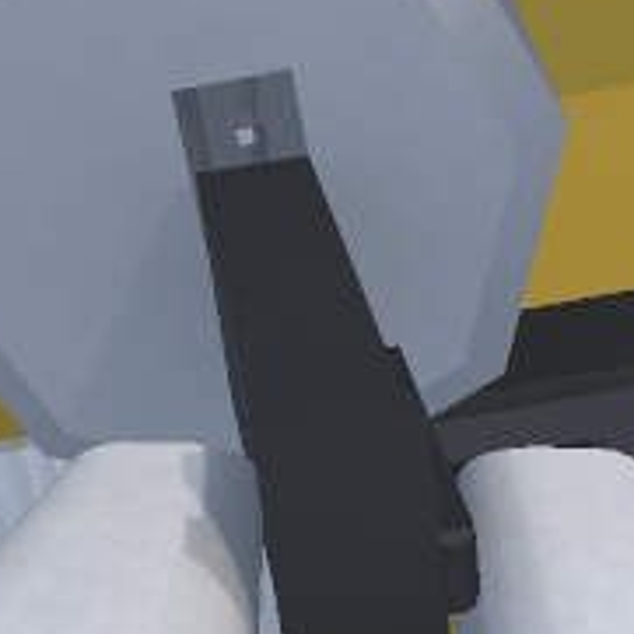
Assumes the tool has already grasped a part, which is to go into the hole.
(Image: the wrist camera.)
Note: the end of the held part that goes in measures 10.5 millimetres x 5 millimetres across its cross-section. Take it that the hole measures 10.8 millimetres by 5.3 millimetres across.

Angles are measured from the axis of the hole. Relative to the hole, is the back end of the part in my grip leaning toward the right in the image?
Yes
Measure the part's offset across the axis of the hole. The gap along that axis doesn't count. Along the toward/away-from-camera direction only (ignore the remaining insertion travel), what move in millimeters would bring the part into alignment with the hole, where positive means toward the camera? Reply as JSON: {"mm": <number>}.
{"mm": 3}
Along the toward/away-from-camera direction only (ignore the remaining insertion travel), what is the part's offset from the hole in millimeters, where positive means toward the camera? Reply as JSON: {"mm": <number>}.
{"mm": -3}
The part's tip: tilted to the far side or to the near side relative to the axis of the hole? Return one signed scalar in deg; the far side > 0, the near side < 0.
-1
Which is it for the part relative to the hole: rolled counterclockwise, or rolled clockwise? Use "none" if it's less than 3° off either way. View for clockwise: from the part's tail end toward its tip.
Clockwise
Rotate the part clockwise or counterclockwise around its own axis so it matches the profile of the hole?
Counterclockwise
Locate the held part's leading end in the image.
(268, 276)
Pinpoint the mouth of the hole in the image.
(256, 200)
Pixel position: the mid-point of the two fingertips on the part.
(358, 509)
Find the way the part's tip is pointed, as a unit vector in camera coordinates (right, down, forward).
[-0.15, -0.51, 0.84]
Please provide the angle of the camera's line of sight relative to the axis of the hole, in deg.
17
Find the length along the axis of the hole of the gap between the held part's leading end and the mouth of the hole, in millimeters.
1
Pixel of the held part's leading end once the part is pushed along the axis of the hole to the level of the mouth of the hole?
(268, 266)
